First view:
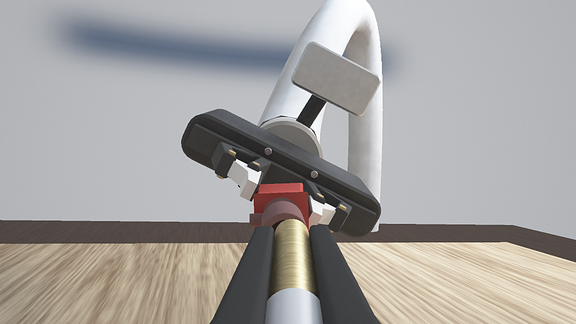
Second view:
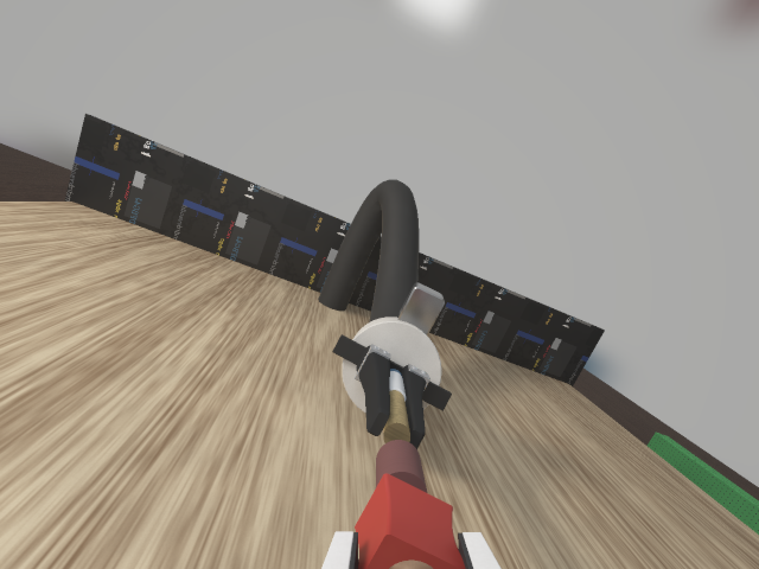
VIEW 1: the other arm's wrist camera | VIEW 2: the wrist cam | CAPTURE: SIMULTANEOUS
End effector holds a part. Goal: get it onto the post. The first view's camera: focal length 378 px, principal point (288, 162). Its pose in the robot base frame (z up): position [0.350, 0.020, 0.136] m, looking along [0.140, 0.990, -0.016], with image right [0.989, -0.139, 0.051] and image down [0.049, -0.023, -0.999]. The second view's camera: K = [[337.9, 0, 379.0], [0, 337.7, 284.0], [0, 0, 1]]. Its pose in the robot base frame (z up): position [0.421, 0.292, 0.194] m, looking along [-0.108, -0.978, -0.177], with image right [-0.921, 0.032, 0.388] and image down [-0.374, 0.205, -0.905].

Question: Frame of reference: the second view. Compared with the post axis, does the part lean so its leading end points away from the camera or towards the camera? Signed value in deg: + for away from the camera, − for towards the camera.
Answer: -6
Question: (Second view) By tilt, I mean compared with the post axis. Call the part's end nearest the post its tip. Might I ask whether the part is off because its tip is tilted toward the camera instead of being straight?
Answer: Yes
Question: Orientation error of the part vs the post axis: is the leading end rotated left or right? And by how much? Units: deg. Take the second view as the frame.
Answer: Left, 1 degree
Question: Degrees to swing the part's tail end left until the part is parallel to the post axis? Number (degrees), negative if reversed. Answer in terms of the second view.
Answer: +1
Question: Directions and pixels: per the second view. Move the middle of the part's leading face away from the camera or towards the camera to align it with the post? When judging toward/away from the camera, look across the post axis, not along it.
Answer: Towards
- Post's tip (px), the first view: (291, 235)
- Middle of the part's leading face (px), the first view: (285, 236)
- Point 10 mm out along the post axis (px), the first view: (291, 225)
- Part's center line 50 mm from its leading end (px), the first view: (279, 206)
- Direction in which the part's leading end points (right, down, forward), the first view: [0.06, 0.12, -0.99]
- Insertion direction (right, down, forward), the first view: [0.00, 0.19, -0.98]
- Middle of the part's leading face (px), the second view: (398, 460)
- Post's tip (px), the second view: (396, 436)
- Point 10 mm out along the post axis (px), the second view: (397, 446)
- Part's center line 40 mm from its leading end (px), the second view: (405, 540)
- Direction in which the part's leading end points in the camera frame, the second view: [0.00, -0.09, 1.00]
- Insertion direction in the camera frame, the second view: [0.02, 0.01, 1.00]
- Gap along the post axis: 11 mm
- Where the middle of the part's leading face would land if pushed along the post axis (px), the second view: (397, 448)
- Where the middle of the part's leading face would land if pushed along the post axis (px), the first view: (284, 247)
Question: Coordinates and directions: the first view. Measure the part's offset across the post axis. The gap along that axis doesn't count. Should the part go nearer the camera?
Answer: Yes
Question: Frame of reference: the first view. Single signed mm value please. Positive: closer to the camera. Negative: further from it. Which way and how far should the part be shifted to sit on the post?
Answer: 5
